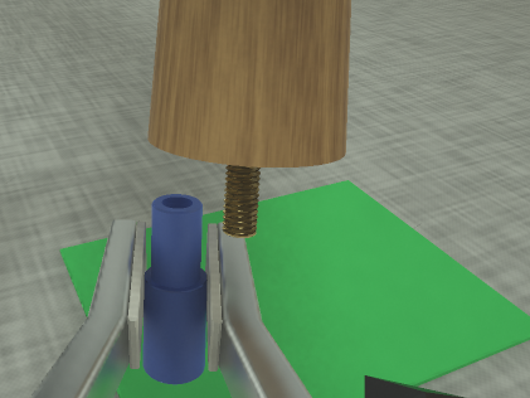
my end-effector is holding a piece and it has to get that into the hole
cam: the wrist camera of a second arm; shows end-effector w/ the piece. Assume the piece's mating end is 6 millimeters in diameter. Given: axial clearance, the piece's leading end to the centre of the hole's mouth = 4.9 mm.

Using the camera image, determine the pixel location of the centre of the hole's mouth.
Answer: [177, 202]

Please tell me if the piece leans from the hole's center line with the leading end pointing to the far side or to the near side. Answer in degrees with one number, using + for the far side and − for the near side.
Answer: -4

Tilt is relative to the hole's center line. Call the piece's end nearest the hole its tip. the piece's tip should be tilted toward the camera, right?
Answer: no

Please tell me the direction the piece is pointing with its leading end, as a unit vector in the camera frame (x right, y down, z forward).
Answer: [-0.05, 0.99, 0.11]

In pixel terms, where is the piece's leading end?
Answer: [239, 232]

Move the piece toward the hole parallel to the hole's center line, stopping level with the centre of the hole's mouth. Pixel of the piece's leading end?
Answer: [238, 259]

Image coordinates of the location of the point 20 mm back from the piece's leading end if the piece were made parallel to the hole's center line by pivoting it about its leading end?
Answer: [243, 117]

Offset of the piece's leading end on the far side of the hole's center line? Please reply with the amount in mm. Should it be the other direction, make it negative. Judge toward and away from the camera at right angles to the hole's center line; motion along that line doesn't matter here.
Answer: -24.6

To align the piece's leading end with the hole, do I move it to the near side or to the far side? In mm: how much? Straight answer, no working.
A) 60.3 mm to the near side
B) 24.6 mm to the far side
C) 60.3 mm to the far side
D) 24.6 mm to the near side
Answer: B
